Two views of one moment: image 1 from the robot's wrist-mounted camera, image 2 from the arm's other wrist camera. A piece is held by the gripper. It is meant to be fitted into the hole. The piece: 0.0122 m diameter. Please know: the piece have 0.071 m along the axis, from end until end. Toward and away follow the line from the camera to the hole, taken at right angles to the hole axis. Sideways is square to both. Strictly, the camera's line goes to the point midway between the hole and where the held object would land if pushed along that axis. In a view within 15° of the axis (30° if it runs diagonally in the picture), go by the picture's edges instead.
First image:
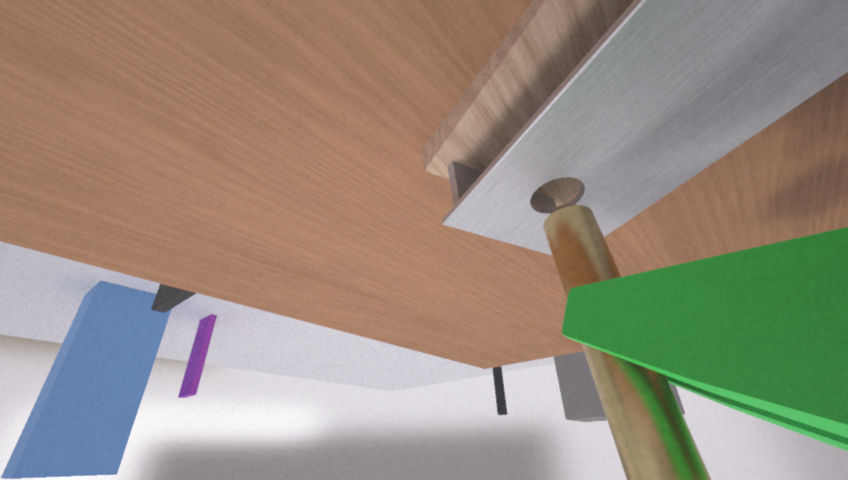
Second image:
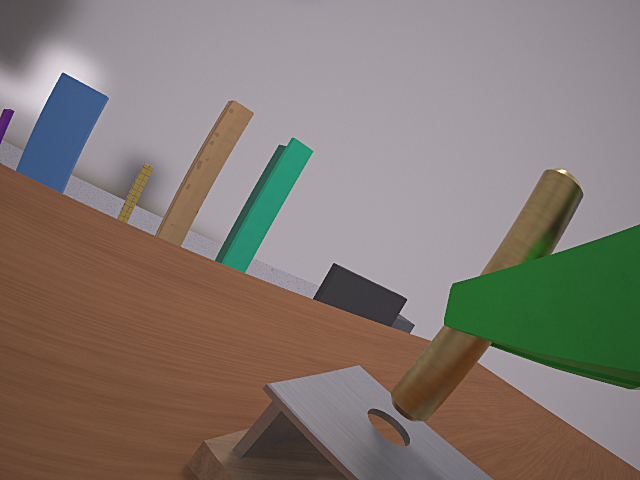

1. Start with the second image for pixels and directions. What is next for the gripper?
It's lined up and straight, so guide it straight in.
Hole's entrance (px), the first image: (557, 196)
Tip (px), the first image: (565, 215)
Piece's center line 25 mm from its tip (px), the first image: (600, 305)
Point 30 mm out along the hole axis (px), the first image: (596, 299)
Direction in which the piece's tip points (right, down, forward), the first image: [-0.08, -0.81, 0.58]
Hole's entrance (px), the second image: (389, 427)
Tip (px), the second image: (404, 410)
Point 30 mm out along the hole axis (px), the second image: (465, 337)
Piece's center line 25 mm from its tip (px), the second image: (468, 332)
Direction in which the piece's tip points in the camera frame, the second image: [-0.57, 0.82, 0.10]
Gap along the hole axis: 6.4 mm
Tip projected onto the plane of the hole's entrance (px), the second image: (388, 427)
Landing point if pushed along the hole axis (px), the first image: (558, 196)
